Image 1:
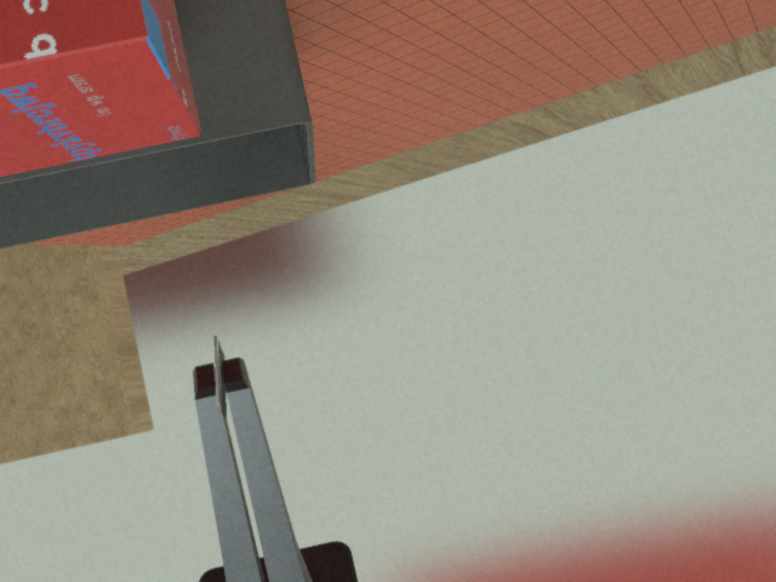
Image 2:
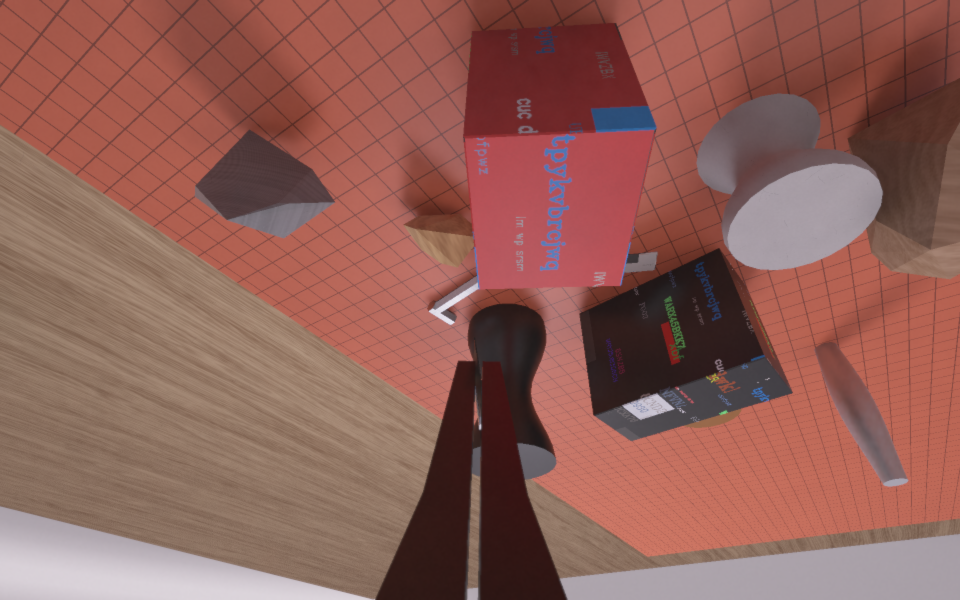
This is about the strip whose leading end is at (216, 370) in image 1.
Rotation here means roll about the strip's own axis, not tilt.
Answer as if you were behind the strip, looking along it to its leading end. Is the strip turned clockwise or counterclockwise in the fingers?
Counterclockwise
